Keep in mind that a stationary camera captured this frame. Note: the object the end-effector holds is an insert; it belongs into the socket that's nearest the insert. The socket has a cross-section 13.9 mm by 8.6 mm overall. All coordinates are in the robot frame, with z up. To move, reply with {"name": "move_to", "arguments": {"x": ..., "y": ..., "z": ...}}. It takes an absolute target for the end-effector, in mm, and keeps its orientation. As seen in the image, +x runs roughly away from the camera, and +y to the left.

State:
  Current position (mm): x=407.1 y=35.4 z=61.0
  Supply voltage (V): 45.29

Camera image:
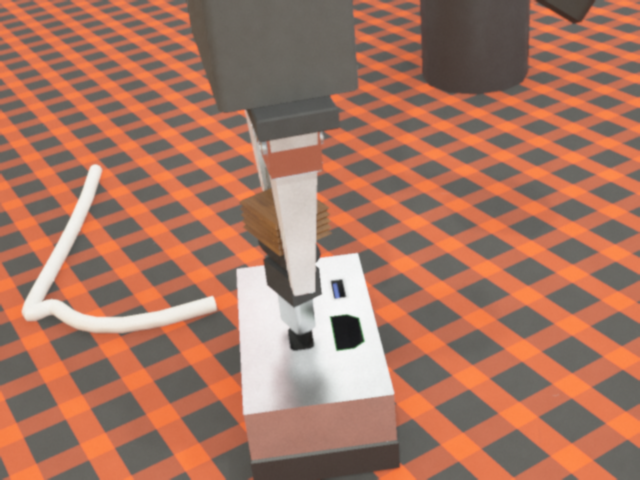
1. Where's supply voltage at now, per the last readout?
45.29 V
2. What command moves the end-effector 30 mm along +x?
{"name": "move_to", "arguments": {"x": 437.1, "y": 35.4, "z": 61.0}}
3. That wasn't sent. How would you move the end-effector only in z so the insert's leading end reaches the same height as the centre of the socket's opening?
{"name": "move_to", "arguments": {"x": 407.1, "y": 35.4, "z": 57.7}}
